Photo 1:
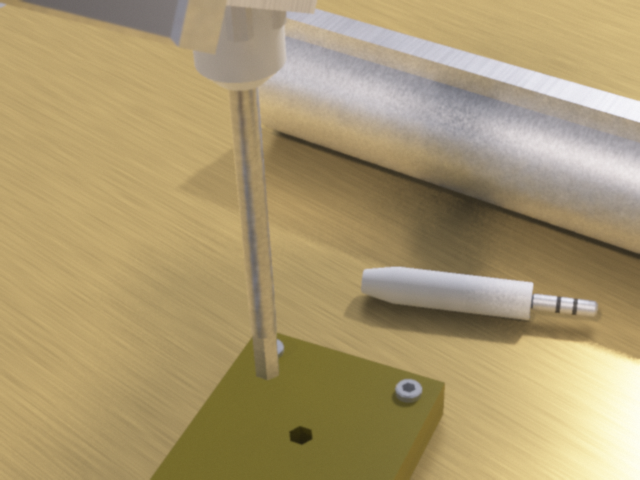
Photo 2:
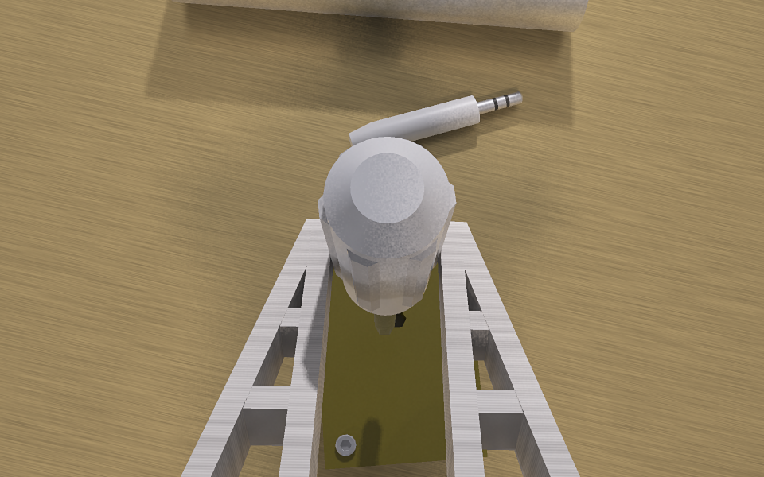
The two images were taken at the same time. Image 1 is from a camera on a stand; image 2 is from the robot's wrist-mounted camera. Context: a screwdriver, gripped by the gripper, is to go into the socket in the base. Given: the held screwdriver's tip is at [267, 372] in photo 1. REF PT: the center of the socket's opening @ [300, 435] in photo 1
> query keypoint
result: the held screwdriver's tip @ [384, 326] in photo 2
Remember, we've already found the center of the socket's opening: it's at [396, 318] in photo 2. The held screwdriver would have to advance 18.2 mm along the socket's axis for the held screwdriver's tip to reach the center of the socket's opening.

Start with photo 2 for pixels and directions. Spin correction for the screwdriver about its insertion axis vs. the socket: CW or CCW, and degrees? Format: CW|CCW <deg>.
CCW 5
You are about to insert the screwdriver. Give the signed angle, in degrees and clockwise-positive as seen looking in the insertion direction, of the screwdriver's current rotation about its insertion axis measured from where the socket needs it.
+5°
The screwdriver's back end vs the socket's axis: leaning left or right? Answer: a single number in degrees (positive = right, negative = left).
-2
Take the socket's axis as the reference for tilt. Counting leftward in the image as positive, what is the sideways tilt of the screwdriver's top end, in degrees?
2°
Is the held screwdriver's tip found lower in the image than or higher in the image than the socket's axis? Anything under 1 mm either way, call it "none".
lower
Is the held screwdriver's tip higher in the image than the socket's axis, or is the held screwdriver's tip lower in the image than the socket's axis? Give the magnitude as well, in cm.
0.40 cm lower
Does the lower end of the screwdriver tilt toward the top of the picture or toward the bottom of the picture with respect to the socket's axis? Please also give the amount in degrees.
1 degree down
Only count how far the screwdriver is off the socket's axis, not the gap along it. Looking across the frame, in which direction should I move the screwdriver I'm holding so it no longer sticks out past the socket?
To the right.
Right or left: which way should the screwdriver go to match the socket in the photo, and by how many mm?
Right, 3.8 mm
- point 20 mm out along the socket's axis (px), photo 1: [297, 358]
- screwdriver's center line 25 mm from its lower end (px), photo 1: [258, 261]
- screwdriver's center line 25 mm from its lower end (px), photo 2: [385, 309]
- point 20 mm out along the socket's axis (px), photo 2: [401, 308]
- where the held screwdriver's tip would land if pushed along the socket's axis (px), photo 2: [382, 334]
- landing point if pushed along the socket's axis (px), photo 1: [272, 442]
